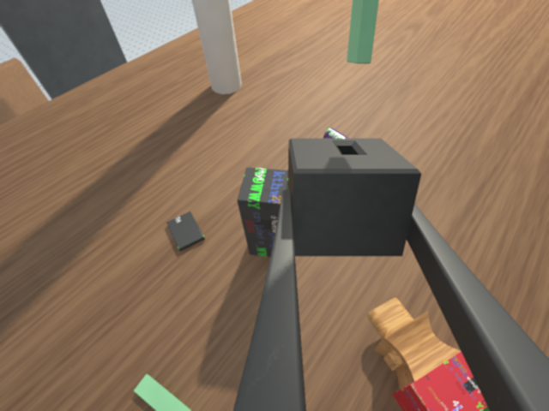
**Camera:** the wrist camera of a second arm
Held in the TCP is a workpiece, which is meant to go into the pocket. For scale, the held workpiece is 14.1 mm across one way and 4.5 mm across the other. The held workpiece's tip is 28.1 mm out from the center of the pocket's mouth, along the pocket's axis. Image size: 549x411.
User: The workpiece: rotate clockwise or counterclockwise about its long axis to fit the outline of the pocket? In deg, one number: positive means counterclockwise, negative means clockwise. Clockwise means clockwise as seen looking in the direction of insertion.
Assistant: 0
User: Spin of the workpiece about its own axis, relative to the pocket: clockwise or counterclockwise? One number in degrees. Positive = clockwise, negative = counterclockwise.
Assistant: 0
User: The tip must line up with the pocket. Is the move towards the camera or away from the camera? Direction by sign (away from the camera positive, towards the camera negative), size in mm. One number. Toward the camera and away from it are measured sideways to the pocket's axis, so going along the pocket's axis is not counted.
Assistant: 0.0
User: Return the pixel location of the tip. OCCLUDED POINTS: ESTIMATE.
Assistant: (357,62)
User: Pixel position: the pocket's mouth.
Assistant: (348,147)
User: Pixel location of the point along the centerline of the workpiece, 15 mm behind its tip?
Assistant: (364,8)
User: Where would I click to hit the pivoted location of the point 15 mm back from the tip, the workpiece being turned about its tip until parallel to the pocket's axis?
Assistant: (364,8)
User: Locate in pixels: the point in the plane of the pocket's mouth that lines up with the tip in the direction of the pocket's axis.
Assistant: (348,147)
